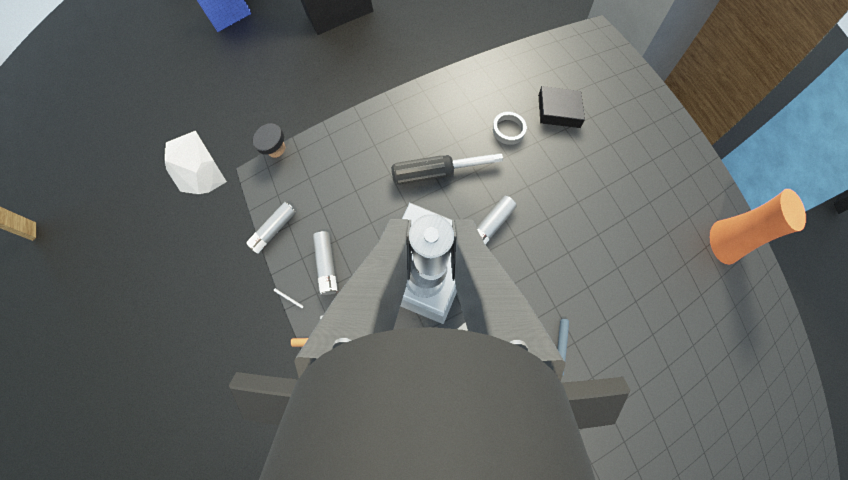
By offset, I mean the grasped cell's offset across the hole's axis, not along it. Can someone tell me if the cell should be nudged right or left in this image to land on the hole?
It should be nudged left.
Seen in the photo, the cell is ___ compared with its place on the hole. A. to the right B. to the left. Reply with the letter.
A
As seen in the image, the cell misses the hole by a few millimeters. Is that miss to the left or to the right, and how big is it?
To the right, 2.1 mm
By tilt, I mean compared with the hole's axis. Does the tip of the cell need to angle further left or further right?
Further left
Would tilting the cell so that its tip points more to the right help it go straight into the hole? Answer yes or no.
no
